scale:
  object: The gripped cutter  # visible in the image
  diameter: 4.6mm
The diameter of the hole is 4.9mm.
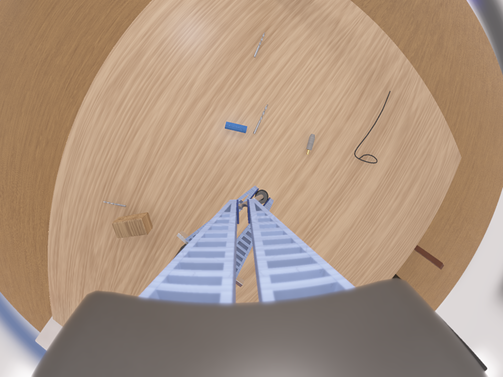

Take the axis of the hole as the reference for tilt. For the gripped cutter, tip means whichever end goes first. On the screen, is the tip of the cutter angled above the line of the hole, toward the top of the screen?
Yes

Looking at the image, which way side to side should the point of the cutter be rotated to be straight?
Left

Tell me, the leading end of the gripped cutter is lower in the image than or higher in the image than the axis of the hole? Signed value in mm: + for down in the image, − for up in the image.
-2

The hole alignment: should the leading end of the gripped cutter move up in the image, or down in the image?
Down
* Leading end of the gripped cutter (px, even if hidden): (261, 196)
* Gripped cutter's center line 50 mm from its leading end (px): (245, 204)
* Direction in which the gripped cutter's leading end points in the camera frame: [0.28, -0.08, 0.96]

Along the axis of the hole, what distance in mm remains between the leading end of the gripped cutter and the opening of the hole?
Hard to tell when looking along the axis: about 2 to 24 mm. A look from the side would settle it.
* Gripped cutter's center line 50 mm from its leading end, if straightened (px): (260, 201)
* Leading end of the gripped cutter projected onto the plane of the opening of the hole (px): (261, 196)
